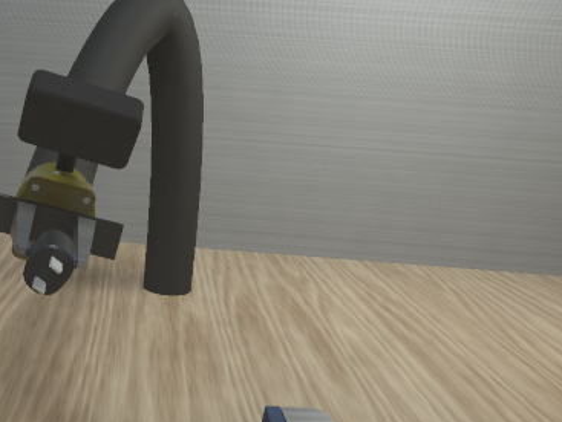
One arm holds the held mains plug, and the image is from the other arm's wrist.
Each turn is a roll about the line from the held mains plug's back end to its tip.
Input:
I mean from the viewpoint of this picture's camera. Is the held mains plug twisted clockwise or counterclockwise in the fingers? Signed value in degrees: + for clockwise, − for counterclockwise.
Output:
+25
